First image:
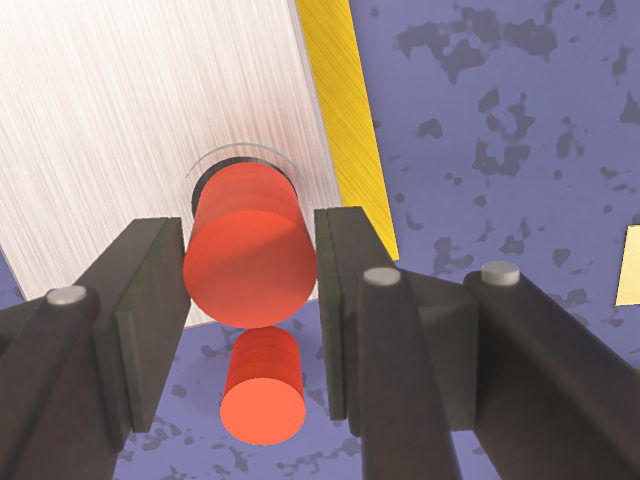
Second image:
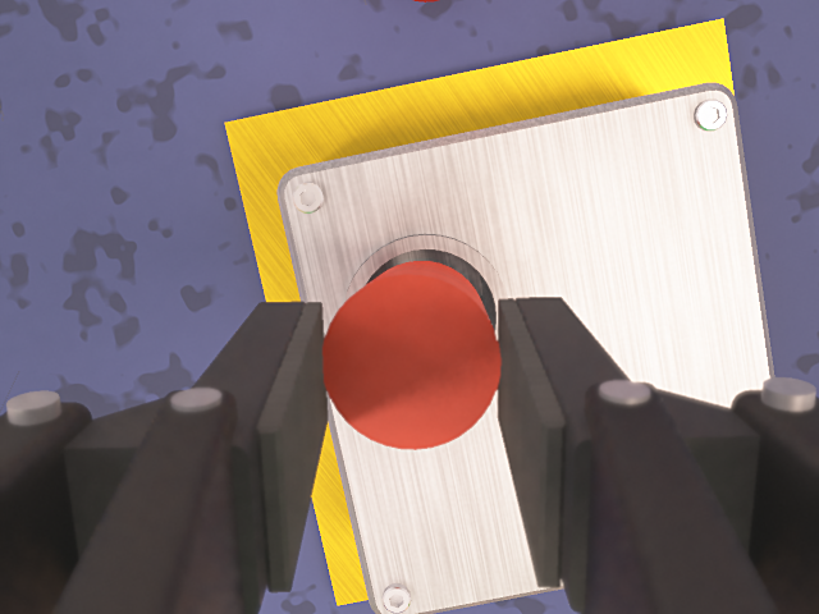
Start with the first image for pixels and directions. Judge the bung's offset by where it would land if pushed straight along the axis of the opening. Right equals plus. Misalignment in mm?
1 mm
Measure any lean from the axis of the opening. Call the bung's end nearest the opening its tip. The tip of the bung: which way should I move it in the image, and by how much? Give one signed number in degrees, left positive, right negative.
-3.8°
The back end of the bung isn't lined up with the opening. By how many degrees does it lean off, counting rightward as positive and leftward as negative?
+3.8°
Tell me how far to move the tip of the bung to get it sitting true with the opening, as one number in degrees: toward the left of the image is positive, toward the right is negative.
-3.8°
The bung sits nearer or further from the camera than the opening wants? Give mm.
Nearer, 1 mm.
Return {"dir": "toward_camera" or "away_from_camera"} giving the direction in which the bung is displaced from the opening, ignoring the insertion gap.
{"dir": "toward_camera"}
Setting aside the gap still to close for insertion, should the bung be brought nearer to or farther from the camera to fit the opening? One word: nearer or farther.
farther
